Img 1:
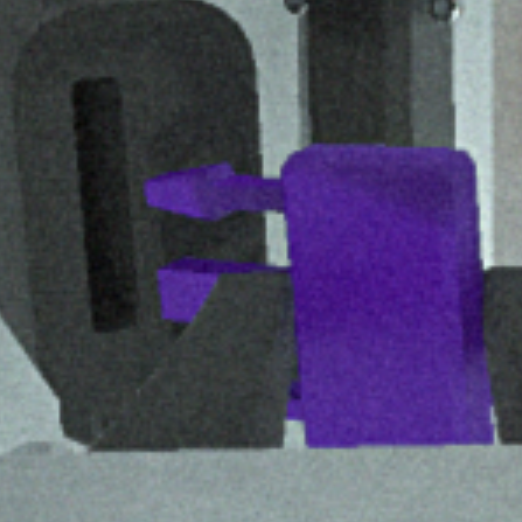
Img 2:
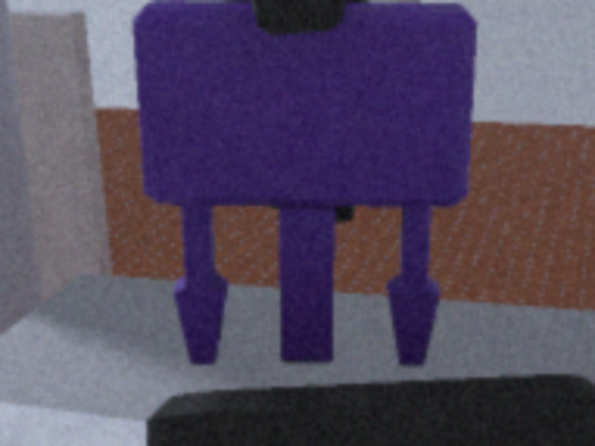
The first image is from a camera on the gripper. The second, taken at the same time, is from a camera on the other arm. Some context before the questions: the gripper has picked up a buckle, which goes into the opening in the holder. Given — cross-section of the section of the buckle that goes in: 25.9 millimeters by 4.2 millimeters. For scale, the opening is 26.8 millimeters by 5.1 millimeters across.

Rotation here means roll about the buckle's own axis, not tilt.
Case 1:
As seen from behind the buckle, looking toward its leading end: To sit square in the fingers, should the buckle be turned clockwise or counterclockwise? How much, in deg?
Clockwise, 6.0°
